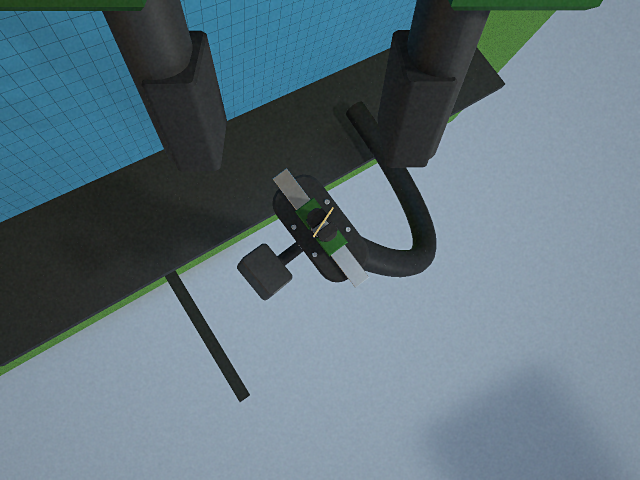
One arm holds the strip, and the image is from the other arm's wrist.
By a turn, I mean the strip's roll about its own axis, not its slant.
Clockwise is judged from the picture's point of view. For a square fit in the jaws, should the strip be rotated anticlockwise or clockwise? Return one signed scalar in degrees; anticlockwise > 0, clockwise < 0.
-19
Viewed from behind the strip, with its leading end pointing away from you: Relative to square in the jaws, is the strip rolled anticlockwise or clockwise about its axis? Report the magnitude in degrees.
clockwise, 19°
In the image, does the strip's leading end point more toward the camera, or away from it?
toward
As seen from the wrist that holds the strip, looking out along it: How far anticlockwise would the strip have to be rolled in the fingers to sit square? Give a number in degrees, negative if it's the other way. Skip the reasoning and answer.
19
